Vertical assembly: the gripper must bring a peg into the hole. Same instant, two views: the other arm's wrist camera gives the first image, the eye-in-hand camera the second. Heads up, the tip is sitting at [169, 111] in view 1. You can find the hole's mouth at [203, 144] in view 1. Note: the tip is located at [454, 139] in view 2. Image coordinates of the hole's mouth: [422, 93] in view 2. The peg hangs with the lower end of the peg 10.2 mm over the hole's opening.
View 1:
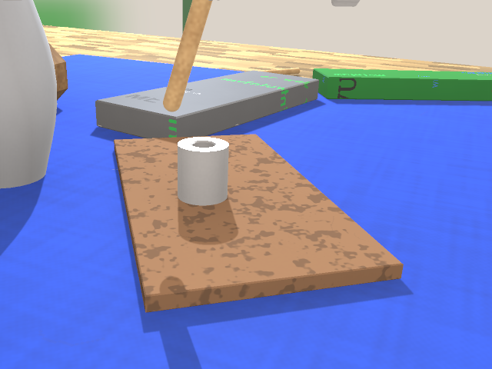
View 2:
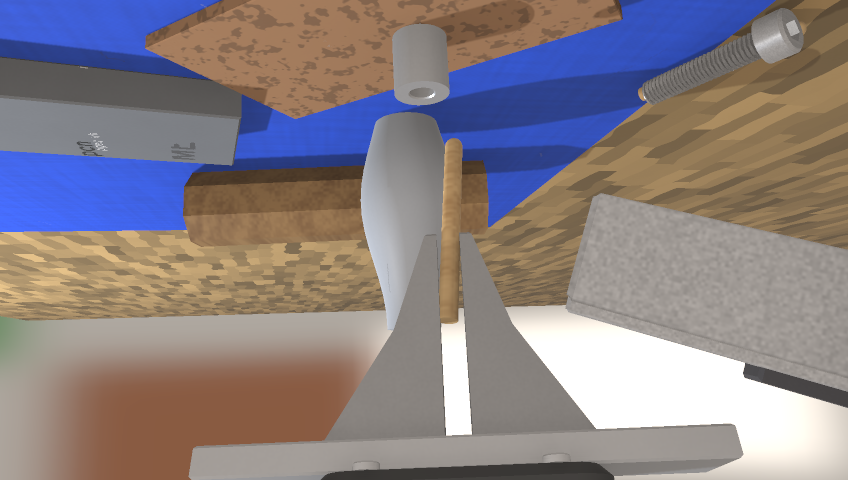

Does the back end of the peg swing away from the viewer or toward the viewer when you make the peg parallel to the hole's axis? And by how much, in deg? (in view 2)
Away, 16°
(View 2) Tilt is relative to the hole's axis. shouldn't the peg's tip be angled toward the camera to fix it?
yes
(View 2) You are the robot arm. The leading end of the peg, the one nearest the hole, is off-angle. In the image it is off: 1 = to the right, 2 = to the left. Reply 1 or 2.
1
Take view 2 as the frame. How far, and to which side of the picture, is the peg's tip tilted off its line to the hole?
5° to the right
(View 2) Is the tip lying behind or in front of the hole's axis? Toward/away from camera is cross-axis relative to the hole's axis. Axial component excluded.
Behind
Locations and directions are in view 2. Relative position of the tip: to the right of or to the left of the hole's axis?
Right
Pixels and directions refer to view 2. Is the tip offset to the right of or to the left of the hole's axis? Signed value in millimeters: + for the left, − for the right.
-8
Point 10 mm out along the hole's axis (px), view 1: [203, 108]
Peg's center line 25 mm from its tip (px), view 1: [198, 13]
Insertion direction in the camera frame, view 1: [-0.04, 0.93, 0.36]
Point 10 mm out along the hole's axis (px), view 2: [423, 130]
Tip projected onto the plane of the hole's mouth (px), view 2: [451, 103]
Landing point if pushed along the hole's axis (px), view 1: [169, 149]
